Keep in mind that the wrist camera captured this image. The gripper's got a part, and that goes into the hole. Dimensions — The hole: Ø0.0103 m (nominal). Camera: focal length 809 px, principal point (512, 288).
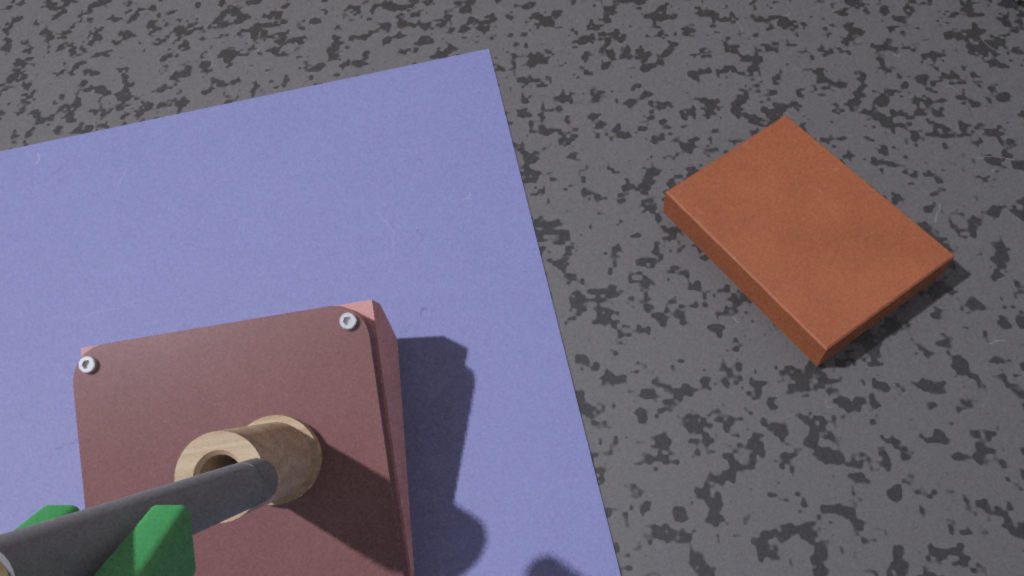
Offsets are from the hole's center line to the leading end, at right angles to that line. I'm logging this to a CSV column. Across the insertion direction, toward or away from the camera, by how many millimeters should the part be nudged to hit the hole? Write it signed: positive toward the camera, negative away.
-14.8
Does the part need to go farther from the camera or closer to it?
Farther from the camera, by 14.8 mm.
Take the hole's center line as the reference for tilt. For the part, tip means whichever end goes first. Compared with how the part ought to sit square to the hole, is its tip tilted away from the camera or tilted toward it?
Toward it
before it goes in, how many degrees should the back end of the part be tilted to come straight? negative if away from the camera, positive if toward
+2.1°
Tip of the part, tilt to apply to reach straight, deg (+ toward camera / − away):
-2.1°
